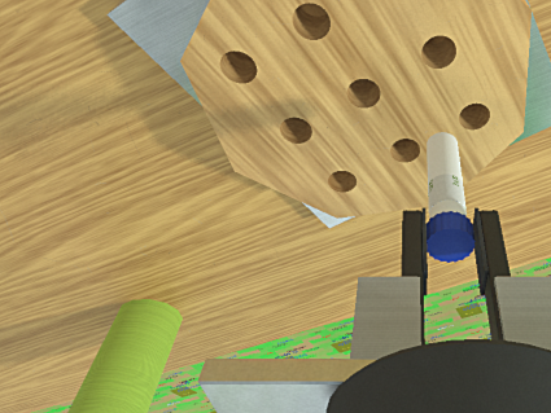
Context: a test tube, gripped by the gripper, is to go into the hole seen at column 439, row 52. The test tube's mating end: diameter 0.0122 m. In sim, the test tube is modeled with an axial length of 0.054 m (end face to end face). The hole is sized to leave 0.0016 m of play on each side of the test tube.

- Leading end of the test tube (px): (441, 144)
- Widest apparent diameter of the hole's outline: 36 px
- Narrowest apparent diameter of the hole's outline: 32 px
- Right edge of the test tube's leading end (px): (455, 141)
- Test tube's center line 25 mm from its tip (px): (445, 184)
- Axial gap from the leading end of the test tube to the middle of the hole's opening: 45.3 mm
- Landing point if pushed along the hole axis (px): (430, 84)
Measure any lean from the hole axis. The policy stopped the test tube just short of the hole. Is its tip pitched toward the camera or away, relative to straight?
Its tip is pitched away from the camera.
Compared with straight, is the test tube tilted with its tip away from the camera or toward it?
It's tilted with its tip away from the camera.
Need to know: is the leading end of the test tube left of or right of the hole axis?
Left
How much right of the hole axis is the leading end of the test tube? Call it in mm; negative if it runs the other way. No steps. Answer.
-6.9
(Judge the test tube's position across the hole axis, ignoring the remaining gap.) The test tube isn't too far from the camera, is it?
Yes, it is.
